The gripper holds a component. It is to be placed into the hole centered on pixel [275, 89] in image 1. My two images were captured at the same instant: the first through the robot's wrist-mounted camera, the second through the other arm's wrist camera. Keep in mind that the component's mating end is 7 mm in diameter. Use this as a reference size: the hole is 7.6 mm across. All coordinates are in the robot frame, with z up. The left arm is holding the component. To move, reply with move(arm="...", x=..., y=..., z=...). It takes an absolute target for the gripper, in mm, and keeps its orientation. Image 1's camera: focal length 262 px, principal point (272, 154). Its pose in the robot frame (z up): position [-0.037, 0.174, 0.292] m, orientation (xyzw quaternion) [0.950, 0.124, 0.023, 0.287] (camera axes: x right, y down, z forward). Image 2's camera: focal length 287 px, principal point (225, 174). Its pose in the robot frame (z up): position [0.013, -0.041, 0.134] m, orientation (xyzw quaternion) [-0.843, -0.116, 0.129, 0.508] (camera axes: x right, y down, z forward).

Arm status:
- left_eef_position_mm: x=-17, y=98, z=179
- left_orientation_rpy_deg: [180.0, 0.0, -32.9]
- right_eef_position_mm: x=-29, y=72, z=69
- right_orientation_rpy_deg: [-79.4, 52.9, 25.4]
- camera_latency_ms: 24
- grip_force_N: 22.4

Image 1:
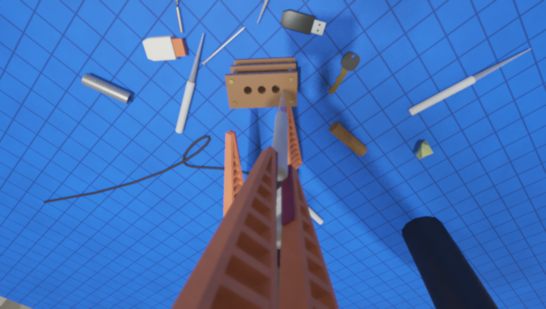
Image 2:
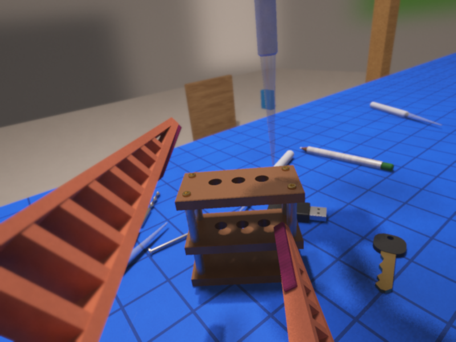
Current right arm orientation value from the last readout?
[-79.4, 52.9, 25.4]
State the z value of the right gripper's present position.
69 mm
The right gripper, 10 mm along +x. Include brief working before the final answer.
Now at x=-29, y=72, z=69
Move by x=10, y=0, z=0
x: -29 + 10 = -19
y: 72 + 0 = 72
z: 69 + 0 = 69
Final answer: move(arm="right", x=-19, y=72, z=69)
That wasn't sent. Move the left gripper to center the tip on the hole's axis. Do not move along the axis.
move(arm="left", x=-23, y=96, z=179)
